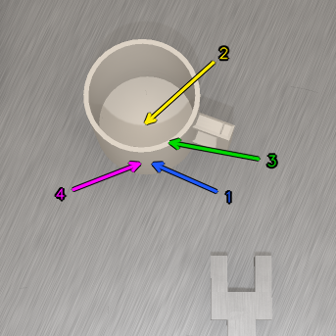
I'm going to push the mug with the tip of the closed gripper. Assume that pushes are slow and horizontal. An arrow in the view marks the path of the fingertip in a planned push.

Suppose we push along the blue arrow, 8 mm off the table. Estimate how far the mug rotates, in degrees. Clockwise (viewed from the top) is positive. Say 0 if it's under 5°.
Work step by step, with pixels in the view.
The push goes from (216, 191) to (153, 164).
In the view, it goes mostly left.
The center of mass is at (152, 115). Projected to the push's height, it's at (153, 123).
The push's line passes below the center of mass.
Pushing left, below the center of mass, turns it clockwise.
Answer: 26
